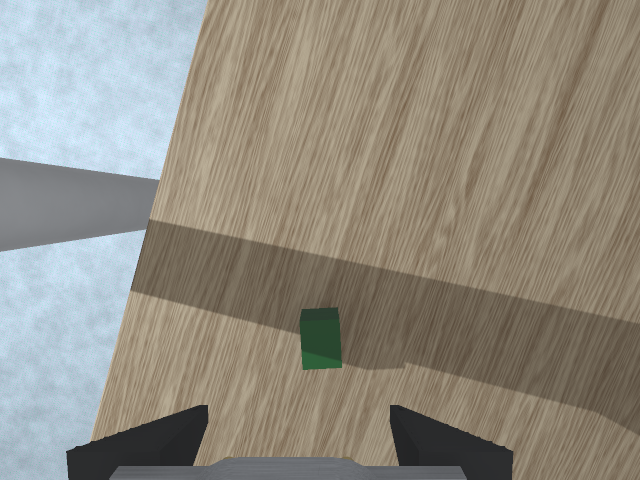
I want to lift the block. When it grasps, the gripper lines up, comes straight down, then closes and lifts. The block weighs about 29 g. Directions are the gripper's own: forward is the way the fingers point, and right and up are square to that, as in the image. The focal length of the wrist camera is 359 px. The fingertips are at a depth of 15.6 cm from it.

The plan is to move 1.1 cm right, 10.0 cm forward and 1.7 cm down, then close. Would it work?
No

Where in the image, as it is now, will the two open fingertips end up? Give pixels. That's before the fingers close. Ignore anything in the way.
(267, 354) and (377, 354)

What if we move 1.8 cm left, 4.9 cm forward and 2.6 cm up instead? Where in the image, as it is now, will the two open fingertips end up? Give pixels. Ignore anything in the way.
(201, 318) and (341, 318)

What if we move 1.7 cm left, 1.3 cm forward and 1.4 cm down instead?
(182, 425) and (348, 425)

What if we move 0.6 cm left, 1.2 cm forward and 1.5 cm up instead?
(202, 368) and (372, 368)

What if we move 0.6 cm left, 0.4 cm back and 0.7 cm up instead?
(192, 403) and (378, 403)
